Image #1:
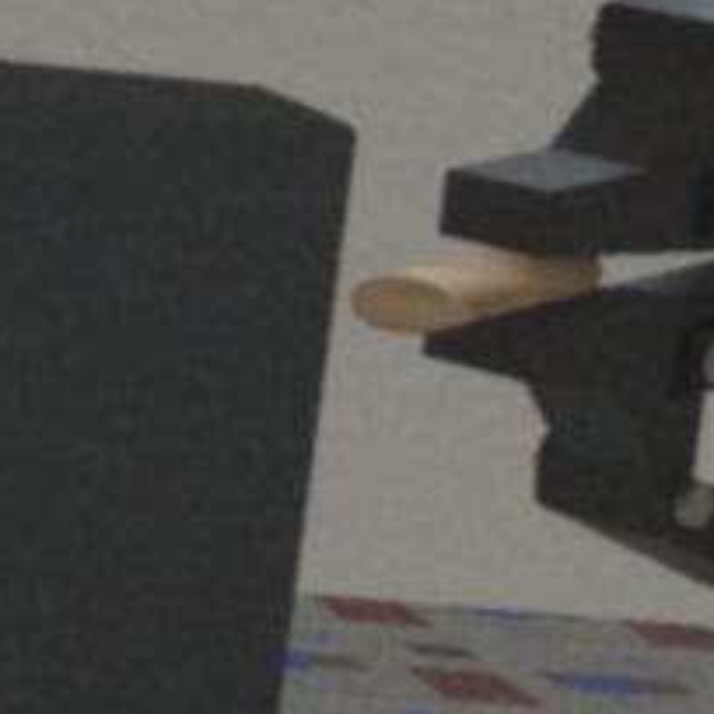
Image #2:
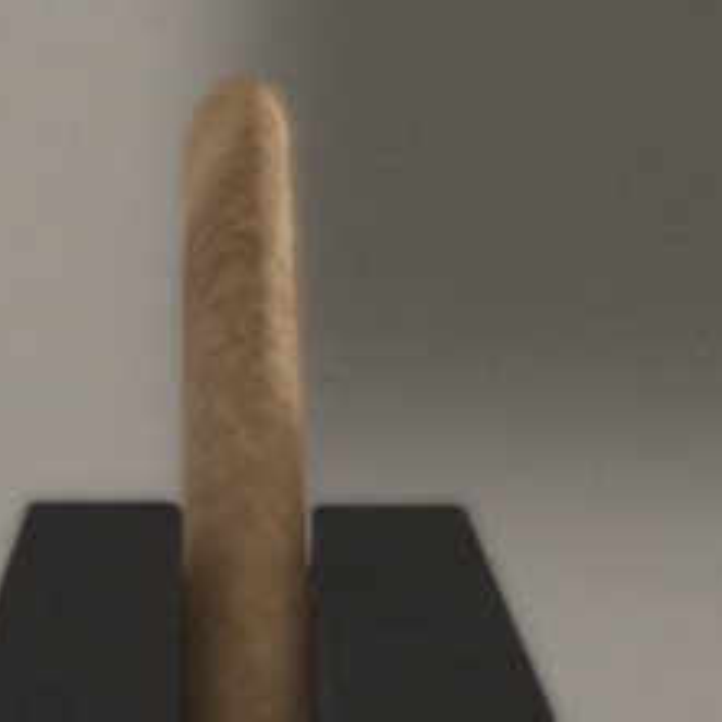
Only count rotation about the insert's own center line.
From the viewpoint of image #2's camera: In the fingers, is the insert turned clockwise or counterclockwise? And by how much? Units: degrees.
4° clockwise
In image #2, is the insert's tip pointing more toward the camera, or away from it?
Away
